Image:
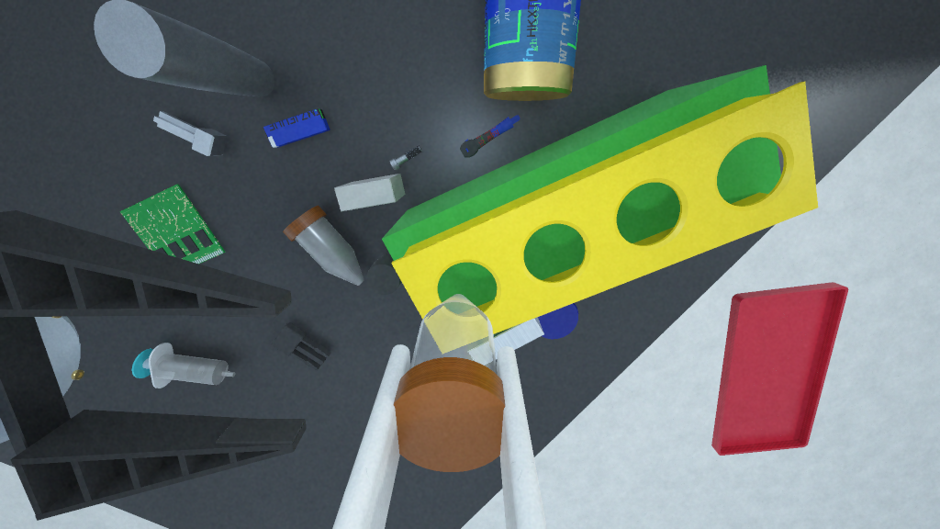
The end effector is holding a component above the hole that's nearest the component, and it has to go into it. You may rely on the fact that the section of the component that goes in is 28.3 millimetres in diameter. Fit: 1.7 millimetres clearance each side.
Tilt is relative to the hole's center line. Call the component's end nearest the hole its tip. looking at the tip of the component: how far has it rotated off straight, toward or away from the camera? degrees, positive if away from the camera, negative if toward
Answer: -4°
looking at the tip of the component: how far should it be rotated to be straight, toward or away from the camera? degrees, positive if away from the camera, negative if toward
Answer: +4°
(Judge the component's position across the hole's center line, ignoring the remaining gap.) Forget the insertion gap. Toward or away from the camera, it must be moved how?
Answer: Away from the camera
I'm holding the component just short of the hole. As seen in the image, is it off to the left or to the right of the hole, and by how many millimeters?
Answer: To the left, 4.1 mm
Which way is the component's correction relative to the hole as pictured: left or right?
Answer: Right
